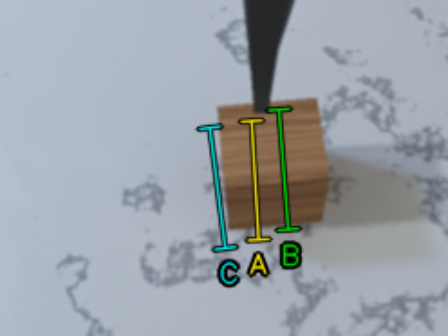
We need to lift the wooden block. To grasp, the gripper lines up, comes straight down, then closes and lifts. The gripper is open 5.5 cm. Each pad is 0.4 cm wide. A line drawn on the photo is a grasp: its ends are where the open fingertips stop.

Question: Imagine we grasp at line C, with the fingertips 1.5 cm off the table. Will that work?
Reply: No
